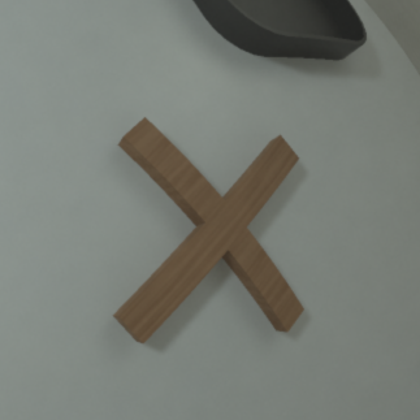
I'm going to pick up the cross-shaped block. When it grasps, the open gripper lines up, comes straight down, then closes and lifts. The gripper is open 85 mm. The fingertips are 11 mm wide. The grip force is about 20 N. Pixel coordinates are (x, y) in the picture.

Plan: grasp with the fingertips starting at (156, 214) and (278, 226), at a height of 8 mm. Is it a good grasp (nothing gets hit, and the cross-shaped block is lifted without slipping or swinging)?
Yes.
